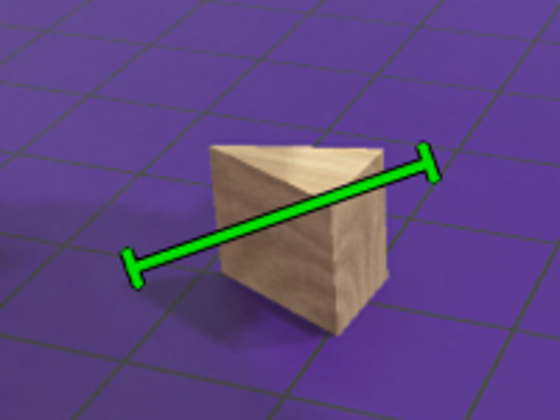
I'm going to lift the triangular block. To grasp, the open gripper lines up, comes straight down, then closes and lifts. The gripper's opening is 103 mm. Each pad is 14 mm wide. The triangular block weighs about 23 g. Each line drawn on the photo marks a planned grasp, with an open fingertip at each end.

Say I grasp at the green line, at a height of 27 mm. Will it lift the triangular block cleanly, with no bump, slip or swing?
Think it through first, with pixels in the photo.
Open fingertips: (132, 268) and (428, 162)
Way in: clear.
The fingers overlap it by 18 mm from their tips.
Width at the pads: 20 mm
Once gripped, the pads press on it about 20° from head-on.
Weight: about 23 g
Center of mass: (310, 231), 7 mm horizontally from the middle of where it's gripped
The pads can hold that.
Answer: Yes
